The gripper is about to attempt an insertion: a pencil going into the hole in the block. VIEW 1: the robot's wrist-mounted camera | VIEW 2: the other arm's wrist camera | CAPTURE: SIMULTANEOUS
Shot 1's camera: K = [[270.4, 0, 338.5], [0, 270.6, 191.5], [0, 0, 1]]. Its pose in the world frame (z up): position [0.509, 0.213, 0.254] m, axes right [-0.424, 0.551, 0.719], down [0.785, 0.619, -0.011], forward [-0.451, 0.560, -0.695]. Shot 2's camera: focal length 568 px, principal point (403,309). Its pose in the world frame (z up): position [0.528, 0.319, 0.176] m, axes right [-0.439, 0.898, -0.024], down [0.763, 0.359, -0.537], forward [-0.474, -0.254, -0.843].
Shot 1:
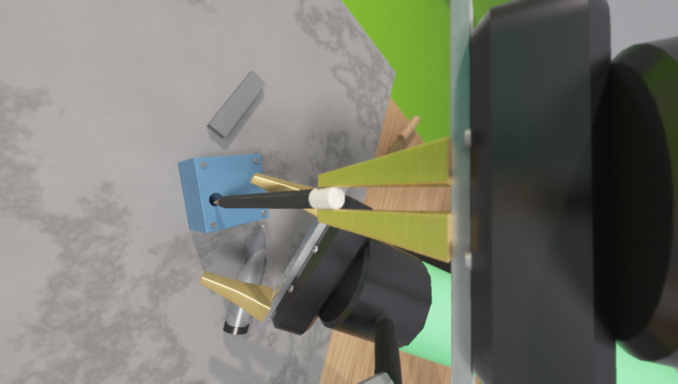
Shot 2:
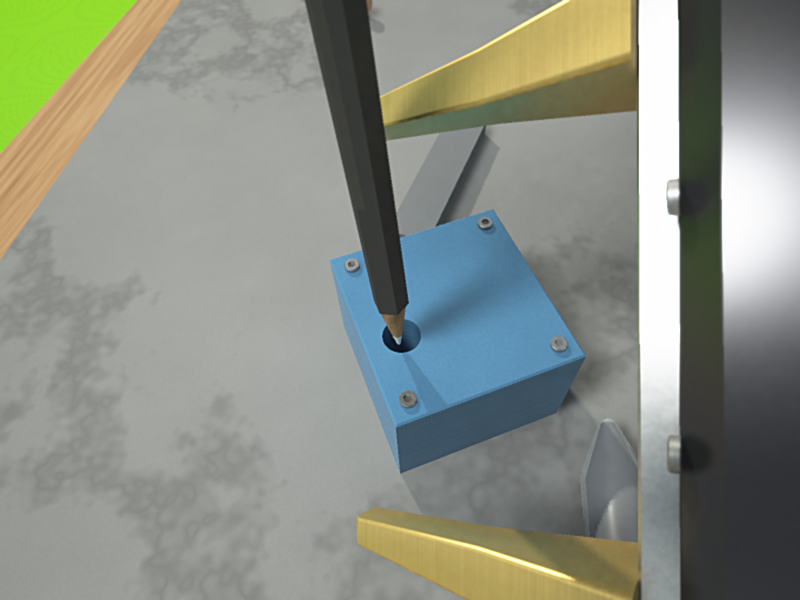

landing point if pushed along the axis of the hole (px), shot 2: (398,343)
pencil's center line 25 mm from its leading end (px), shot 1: (226,202)
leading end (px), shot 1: (214,202)
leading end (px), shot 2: (398,342)
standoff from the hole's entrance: 0 mm
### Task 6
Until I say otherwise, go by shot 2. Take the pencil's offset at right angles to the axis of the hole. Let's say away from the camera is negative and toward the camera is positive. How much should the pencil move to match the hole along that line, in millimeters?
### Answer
-2 mm
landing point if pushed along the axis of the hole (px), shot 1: (214,202)
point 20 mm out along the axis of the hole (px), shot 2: (399,295)
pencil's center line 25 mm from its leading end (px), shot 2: (389,289)
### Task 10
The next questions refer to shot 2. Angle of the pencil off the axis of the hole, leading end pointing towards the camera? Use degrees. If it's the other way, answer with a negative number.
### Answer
1
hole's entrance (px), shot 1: (216,199)
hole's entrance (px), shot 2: (401,335)
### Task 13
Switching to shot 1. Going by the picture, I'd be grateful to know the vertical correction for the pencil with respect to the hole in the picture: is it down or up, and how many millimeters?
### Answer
Up, 2 mm
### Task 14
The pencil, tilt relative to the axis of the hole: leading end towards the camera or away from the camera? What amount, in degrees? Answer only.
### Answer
3° away
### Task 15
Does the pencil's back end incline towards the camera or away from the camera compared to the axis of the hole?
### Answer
towards
